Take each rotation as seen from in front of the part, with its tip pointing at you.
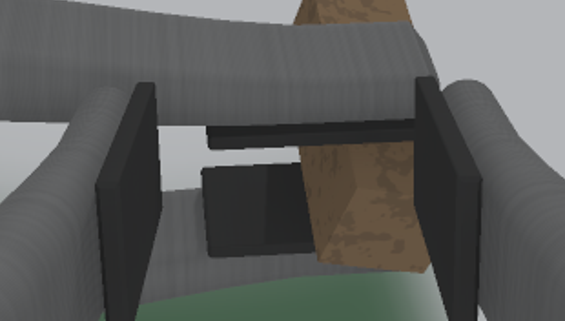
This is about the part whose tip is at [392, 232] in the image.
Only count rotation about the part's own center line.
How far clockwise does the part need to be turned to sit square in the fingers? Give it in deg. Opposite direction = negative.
-14

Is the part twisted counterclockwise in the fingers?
No
